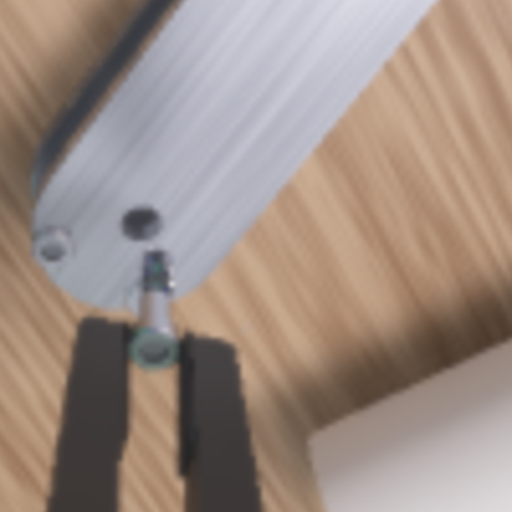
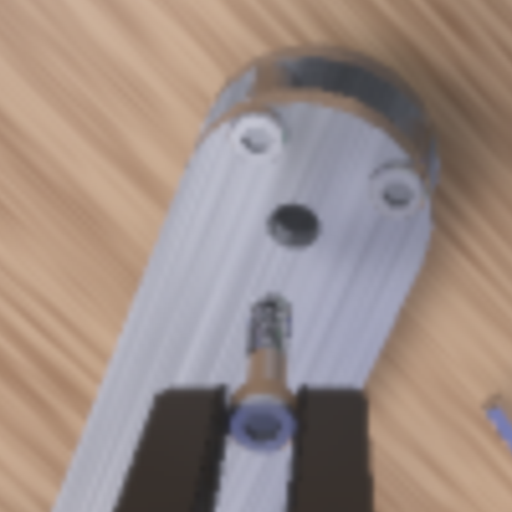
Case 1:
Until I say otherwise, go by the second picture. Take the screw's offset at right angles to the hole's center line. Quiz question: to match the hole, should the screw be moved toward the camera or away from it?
Toward it
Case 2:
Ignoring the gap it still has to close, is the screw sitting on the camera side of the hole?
No
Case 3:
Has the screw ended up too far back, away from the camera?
Yes
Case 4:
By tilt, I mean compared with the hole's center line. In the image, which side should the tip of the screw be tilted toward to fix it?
Right
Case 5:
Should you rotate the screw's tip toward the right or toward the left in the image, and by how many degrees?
Toward the right, 6°
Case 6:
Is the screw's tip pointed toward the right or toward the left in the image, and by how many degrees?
Toward the left, 6°
